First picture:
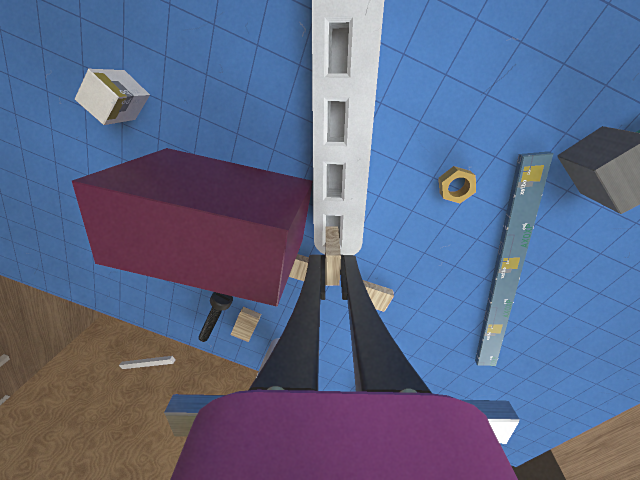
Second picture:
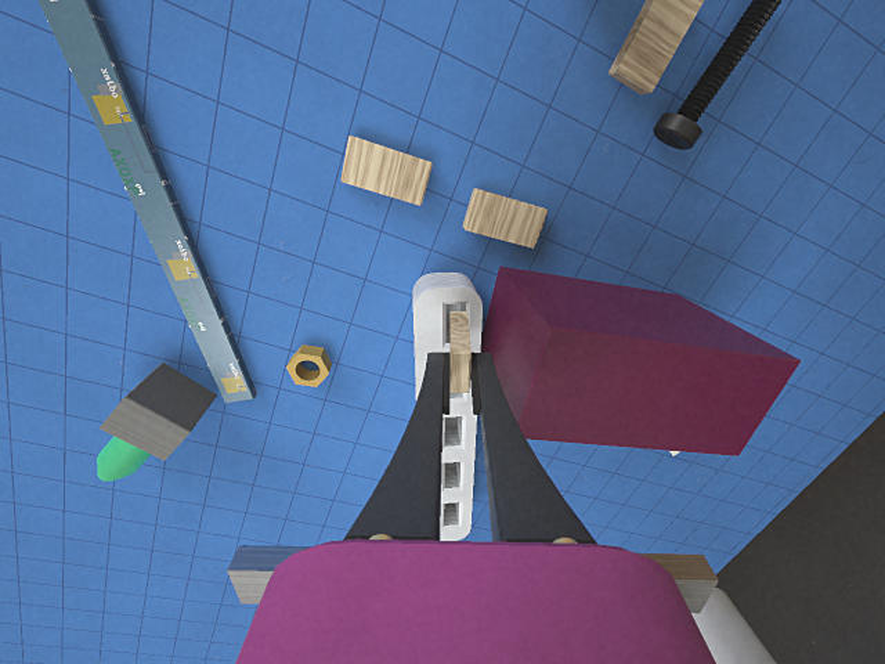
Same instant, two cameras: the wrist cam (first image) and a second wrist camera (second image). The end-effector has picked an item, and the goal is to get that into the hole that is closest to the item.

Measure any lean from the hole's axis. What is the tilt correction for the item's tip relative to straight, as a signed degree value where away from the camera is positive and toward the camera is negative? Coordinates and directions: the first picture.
-2.9°
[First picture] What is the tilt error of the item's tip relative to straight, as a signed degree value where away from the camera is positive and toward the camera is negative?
+2.9°
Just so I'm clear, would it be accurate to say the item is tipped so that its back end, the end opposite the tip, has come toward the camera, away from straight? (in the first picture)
Yes
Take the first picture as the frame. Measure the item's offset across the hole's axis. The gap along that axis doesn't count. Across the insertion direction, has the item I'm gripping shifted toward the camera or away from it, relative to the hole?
It has shifted away from the camera.
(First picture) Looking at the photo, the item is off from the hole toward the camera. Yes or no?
No
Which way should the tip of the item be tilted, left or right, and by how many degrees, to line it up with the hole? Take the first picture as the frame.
Right, 6.3 degrees
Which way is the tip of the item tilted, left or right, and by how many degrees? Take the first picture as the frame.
Left, 6.3 degrees
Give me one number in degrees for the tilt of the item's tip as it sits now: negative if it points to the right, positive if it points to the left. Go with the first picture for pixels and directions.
+6.3°
